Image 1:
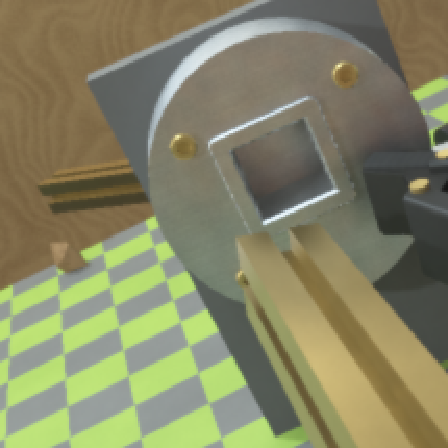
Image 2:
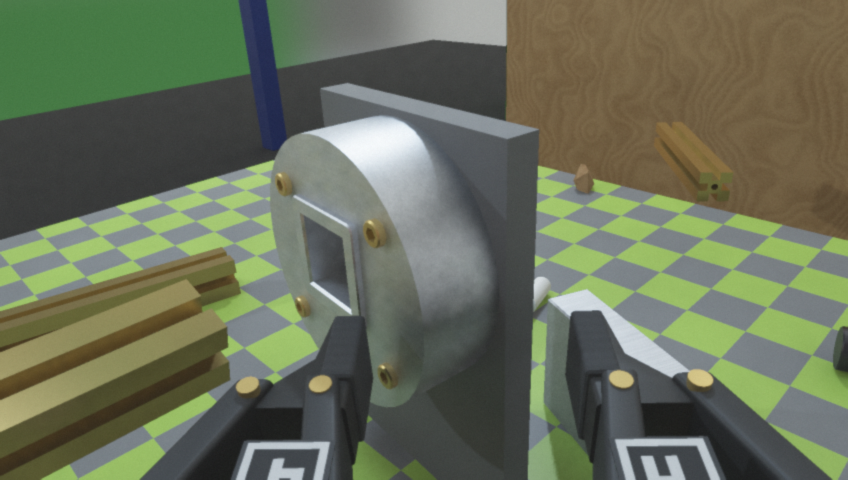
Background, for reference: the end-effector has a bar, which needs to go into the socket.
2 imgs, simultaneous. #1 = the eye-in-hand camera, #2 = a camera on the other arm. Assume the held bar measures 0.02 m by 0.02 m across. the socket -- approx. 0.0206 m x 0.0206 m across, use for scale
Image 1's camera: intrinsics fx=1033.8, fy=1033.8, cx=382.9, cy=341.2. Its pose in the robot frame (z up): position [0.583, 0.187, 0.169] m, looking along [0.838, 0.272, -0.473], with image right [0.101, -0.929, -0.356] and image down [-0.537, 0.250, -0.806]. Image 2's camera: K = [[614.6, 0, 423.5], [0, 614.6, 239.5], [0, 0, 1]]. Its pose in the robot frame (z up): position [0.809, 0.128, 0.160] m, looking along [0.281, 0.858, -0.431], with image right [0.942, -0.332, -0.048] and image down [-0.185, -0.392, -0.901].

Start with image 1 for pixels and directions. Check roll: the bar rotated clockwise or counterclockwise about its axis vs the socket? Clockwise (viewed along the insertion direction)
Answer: Clockwise

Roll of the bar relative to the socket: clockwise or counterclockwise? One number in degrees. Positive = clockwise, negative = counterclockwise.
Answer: 17

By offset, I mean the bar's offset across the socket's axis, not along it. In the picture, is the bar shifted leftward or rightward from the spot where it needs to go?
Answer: It's shifted leftward.

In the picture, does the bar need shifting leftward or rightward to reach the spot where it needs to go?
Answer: It needs shifting rightward.

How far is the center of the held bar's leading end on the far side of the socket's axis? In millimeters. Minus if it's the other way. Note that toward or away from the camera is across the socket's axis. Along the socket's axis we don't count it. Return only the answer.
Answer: 13

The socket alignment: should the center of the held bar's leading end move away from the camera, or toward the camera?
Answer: Toward
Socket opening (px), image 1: [284, 171]
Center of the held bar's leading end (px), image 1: [282, 269]
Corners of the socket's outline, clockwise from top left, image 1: [231, 152], [304, 119], [335, 190], [264, 221]
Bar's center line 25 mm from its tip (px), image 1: [307, 306]
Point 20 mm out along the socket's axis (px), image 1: [294, 194]
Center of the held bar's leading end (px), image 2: [208, 330]
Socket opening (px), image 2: [325, 262]
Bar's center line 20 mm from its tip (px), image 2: [129, 366]
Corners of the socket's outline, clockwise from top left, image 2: [301, 215], [341, 239], [349, 311], [310, 282]
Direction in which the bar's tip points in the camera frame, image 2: [0.72, -0.34, 0.61]
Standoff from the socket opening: 30 mm
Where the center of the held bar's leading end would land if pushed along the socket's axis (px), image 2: [312, 289]
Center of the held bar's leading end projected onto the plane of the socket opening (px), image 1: [269, 227]
